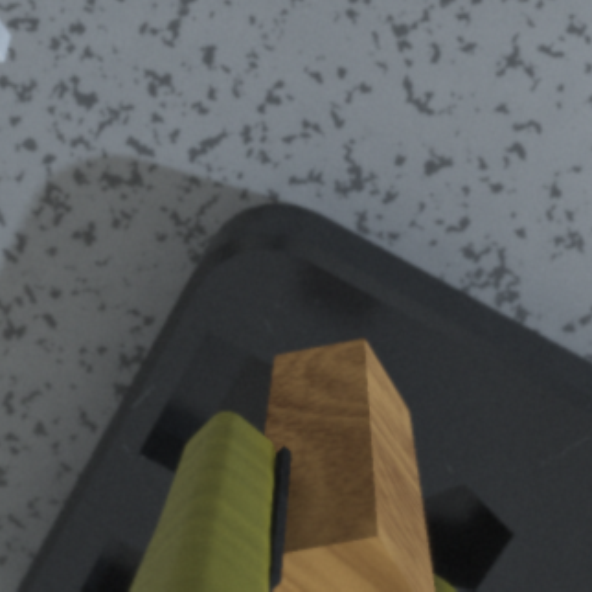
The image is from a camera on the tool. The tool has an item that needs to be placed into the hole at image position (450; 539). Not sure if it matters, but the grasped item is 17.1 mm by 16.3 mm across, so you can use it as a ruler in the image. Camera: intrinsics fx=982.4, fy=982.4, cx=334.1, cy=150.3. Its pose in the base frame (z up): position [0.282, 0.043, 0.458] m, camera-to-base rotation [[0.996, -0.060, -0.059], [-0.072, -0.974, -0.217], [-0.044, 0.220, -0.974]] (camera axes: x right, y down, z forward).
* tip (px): (332, 403)
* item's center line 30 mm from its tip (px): (331, 571)
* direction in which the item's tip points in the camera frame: [0.00, -0.24, 0.97]
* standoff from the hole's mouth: 21.5 mm
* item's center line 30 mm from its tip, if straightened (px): (316, 564)
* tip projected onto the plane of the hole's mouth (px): (339, 330)

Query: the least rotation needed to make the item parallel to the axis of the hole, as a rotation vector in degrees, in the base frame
[-1, -2, 0]

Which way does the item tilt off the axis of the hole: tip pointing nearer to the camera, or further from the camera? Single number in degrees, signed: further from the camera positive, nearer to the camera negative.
-1

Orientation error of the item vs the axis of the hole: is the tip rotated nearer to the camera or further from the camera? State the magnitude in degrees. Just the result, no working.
nearer, 1°

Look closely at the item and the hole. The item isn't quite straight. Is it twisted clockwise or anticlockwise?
clockwise

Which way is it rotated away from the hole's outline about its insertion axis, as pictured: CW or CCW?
CW

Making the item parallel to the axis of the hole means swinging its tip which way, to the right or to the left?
right

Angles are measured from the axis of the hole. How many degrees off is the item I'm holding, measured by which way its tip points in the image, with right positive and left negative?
-2°

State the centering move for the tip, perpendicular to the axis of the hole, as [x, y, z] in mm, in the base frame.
[13.7, -33.3, 0.0]

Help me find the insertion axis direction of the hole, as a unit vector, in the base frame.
[0.00, 0.00, -1.00]

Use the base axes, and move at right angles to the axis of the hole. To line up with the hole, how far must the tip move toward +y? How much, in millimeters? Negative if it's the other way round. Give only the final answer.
-33.3

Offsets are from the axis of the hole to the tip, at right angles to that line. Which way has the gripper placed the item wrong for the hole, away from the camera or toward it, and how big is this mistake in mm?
Toward the camera, 32.9 mm.

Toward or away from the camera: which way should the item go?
Away from the camera
